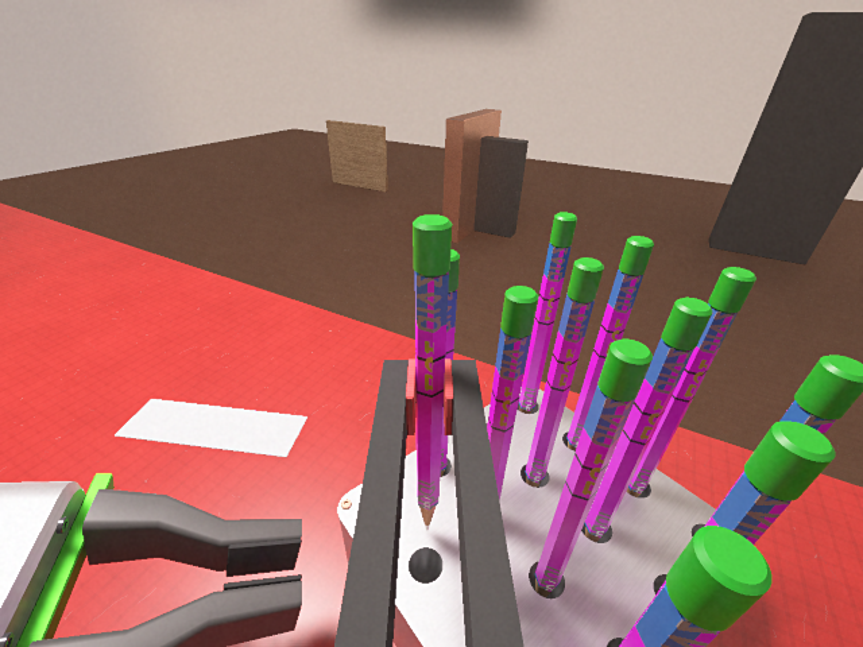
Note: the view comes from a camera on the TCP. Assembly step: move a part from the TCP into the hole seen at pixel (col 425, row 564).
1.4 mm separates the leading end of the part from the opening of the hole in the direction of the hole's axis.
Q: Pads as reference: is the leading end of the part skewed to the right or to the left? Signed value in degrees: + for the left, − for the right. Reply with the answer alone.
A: 1

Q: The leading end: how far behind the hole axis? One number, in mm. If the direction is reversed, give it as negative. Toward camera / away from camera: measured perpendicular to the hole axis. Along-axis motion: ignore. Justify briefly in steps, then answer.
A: Leading end at (427, 529), hole at (425, 564)
Gap along the axis ≈ 1.4 mm
Pushed straight in, it lands at (427, 531)
Its miss has a component of 33.6 px away from the viewer
Scale that way ≈ 2.33 px/mm
Offset = 33.6 / 2.33 = 14.4 mm
So: 14.4

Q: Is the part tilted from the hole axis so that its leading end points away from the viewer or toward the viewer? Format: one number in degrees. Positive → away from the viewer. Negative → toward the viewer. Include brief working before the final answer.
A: If it were straight, the part would be seen about 29° from end-on
It's seen about 30° from end-on
Its top leans 30 - 29 = 1° away from the viewer, so its leading end points toward the viewer
So: -1

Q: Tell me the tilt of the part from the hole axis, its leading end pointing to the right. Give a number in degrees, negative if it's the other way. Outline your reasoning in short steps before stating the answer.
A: Leading end at (427, 529)
50 mm back along its center line: (428, 455)
If it were straight, that would be at (428, 456)
The difference has a component of 0.3 px to the left
At about 2.67 px/mm, that's 0.3 / 2.67 = 0.1 mm
Its top leans asin(0.1 / 50) = 0° that way
So: 0
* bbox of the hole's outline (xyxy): [408, 547, 443, 583]
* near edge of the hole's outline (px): (425, 583)
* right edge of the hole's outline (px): (443, 565)
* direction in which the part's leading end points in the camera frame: [-0.02, 0.83, 0.56]
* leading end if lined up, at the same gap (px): (425, 563)
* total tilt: 0°
